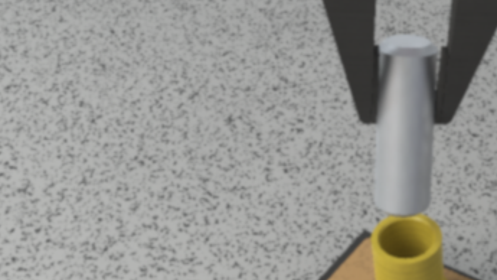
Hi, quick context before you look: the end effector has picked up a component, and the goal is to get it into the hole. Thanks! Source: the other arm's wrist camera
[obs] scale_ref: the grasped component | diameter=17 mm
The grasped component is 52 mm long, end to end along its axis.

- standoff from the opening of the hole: 12 mm
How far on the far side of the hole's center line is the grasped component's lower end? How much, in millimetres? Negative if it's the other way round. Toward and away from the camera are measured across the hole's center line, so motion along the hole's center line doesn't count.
1
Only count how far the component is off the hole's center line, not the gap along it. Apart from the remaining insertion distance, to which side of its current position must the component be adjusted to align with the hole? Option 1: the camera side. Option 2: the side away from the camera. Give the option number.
1
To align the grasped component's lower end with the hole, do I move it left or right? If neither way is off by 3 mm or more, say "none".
none
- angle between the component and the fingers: 22.3°
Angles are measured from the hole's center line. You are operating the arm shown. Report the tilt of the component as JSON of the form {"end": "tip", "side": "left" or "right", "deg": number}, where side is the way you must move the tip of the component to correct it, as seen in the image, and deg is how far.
{"end": "tip", "side": "right", "deg": 5.9}
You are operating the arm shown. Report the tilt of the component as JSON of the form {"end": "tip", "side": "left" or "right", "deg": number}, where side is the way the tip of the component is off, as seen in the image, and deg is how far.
{"end": "tip", "side": "left", "deg": 5.9}
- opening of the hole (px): [406, 237]
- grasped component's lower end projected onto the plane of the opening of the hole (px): [404, 234]
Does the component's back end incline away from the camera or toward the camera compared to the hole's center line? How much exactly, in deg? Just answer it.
away, 17.1°
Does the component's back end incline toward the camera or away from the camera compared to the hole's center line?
away
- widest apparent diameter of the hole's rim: 55 px
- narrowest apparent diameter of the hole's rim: 39 px
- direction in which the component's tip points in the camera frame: [-0.06, 0.89, 0.45]
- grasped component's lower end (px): [402, 208]
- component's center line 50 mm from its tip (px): [407, 49]
